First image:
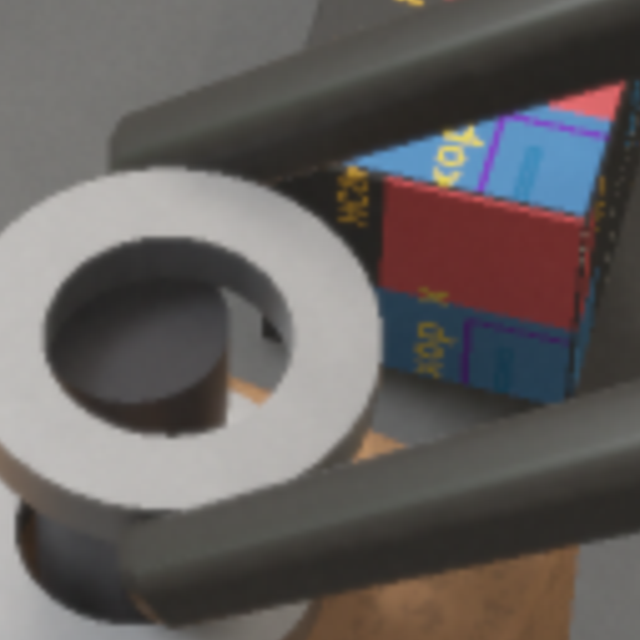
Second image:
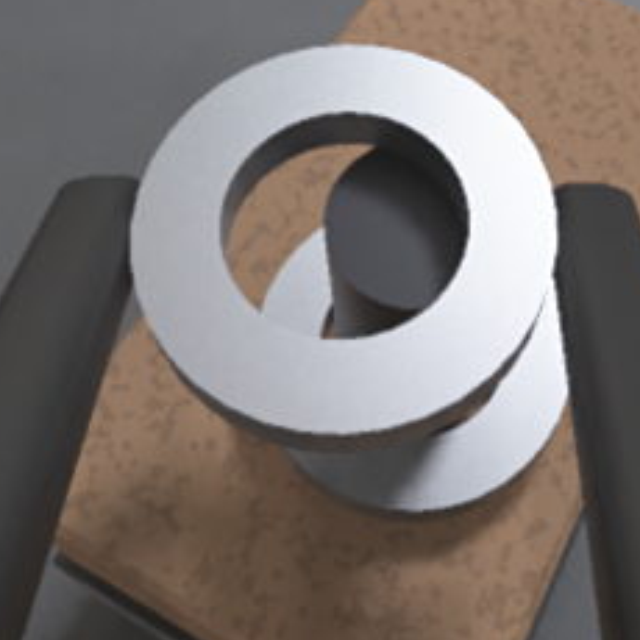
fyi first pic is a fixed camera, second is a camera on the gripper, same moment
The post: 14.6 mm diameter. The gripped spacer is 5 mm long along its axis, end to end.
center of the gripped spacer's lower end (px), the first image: [168, 377]
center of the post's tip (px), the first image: [130, 321]
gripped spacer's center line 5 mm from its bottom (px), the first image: [168, 335]
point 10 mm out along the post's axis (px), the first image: [130, 238]
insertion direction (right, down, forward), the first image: [0.03, 0.63, 0.77]
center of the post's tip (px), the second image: [417, 219]
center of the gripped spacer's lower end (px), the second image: [347, 248]
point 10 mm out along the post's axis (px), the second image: [418, 156]
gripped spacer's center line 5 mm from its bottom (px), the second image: [345, 219]
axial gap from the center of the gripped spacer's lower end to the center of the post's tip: 0.2 mm
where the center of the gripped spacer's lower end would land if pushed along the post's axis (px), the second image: [347, 249]
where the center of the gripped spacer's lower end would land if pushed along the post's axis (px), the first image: [168, 378]
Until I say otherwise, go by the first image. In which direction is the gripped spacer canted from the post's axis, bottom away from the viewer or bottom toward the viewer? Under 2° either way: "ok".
ok
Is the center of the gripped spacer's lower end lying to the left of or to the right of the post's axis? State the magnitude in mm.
right, 2.7 mm
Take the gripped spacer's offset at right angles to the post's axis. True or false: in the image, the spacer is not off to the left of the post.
True
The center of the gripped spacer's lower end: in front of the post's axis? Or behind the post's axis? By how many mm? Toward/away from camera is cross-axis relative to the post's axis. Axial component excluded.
in front, 5.2 mm
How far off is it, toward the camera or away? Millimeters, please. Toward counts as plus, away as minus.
+5.2 mm
